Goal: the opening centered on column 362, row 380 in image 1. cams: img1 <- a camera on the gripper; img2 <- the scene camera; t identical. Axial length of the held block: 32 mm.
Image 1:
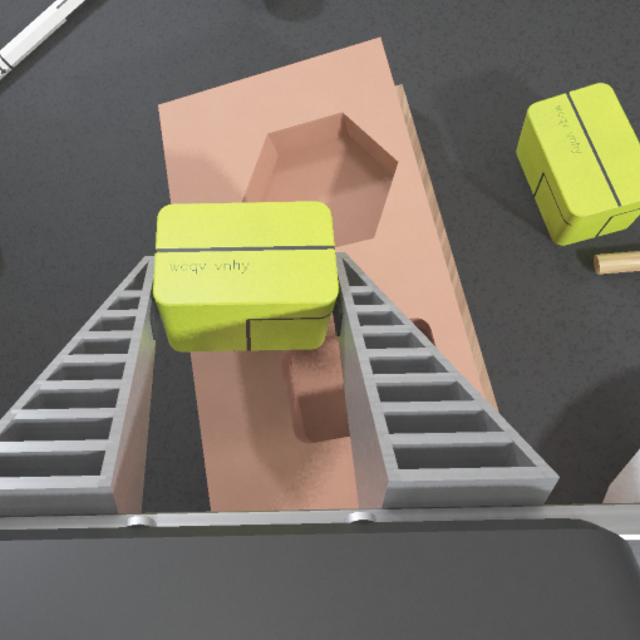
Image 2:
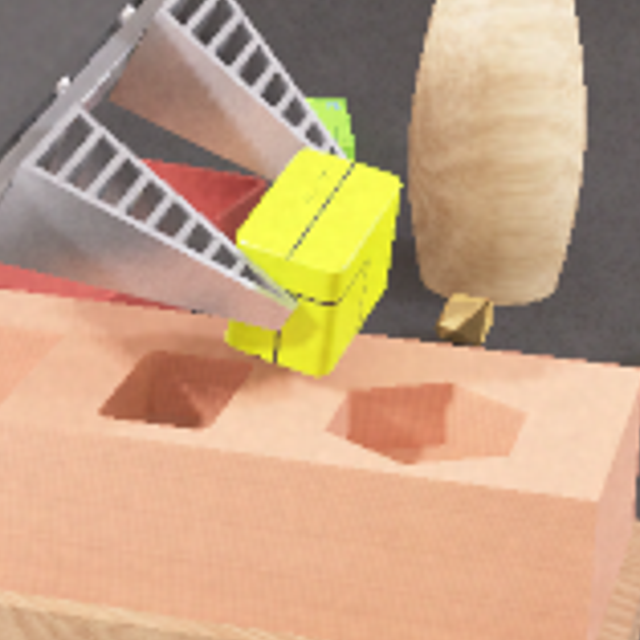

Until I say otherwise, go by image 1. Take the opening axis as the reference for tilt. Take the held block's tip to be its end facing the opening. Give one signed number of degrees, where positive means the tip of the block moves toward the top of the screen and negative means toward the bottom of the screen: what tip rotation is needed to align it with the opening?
11
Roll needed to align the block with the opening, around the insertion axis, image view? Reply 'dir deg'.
ccw 7
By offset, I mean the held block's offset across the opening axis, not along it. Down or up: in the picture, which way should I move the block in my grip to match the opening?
down
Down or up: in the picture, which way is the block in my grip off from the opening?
up
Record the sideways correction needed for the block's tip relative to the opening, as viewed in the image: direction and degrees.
Right, 15°
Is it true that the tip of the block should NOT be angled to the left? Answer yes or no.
yes
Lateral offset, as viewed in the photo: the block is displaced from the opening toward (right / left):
Left
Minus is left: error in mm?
-29 mm
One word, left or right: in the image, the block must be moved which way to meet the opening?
right
